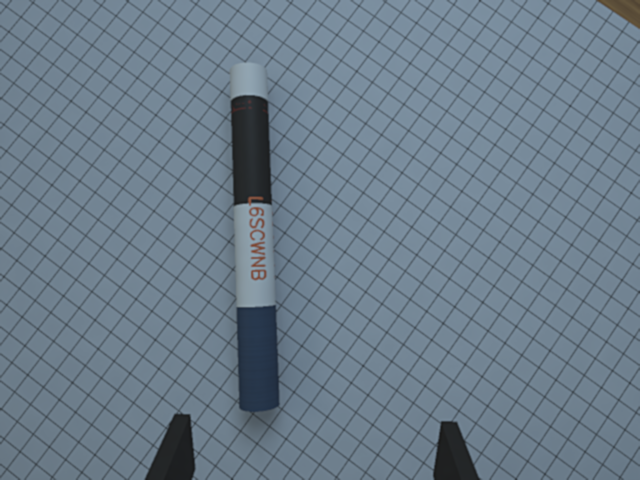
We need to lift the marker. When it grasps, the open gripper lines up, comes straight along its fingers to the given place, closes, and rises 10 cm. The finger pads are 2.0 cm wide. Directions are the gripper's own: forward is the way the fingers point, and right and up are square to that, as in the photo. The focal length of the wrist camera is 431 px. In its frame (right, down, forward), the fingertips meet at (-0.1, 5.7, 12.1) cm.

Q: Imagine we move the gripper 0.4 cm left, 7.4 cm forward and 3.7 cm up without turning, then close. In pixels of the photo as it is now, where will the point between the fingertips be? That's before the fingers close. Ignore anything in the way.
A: (310, 232)

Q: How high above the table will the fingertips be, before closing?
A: 0.9 cm

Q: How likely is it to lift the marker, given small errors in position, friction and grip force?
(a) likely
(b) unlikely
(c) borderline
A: a

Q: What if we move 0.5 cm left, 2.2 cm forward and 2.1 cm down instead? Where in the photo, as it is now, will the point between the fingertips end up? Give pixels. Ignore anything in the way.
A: (299, 438)

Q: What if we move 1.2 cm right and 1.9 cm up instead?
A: (362, 386)

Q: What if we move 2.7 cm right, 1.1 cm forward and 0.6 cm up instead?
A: (404, 400)

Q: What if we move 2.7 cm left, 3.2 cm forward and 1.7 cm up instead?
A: (238, 326)

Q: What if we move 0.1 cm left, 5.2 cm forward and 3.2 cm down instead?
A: (313, 405)

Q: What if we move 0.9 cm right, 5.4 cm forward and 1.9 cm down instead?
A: (338, 377)

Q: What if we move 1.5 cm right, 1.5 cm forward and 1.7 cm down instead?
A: (359, 447)
